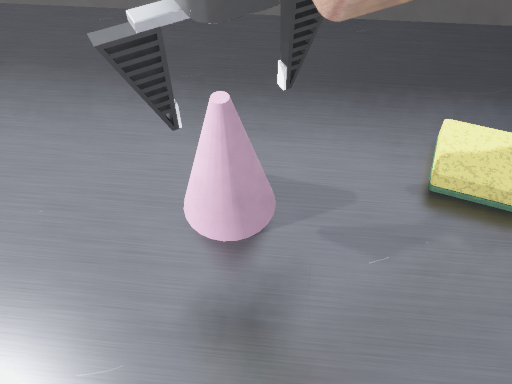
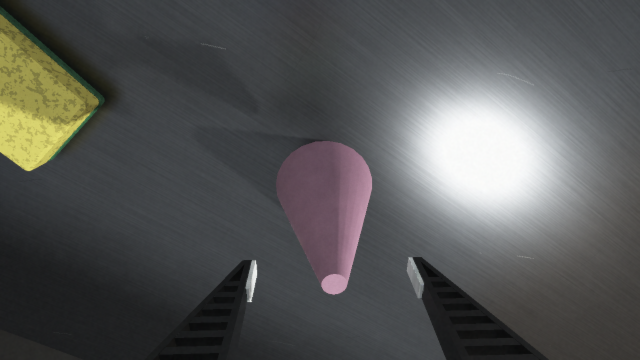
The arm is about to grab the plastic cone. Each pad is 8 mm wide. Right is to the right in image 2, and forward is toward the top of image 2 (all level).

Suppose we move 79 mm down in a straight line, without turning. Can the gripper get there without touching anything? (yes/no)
no
